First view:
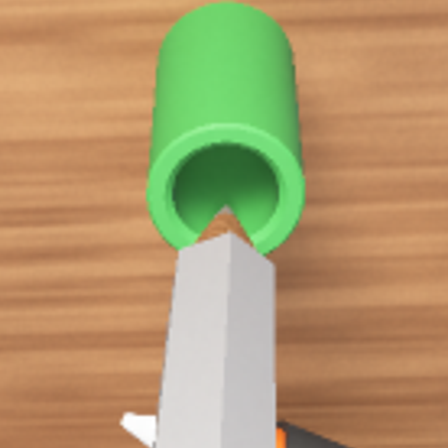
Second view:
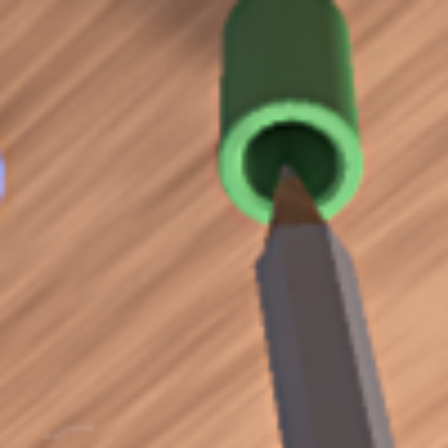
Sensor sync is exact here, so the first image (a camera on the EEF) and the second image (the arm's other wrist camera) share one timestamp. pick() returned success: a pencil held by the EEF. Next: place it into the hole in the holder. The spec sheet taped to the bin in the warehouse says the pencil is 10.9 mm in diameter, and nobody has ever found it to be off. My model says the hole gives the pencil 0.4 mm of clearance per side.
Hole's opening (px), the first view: (225, 197)
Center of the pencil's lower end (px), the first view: (226, 211)
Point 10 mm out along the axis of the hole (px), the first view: (225, 243)
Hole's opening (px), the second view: (290, 166)
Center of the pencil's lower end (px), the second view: (285, 169)
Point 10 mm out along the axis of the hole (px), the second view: (291, 209)
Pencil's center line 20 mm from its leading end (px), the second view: (304, 268)
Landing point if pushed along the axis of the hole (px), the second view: (285, 162)
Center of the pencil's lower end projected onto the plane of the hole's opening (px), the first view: (226, 204)
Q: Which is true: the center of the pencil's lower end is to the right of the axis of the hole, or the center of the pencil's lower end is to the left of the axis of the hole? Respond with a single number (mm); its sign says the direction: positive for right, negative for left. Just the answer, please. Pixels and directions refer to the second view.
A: -0.6
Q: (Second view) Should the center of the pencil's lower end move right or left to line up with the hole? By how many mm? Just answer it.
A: 0.6 mm right
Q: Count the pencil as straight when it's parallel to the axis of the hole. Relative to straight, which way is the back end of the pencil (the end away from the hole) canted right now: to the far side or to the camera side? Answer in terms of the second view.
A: Far side
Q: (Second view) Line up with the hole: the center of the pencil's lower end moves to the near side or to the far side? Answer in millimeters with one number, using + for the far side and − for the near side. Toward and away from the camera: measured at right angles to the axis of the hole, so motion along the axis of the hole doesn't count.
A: 0.6
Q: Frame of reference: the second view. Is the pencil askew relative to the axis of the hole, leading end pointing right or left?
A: Left
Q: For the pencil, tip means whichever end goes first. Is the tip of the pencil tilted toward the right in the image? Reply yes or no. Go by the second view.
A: no
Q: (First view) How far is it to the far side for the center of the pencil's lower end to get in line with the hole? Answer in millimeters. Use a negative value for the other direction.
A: -0.8
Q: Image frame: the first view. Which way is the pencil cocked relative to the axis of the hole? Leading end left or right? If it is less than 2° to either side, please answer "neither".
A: neither
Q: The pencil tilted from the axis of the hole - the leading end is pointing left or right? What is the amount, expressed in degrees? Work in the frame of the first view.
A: 1° right
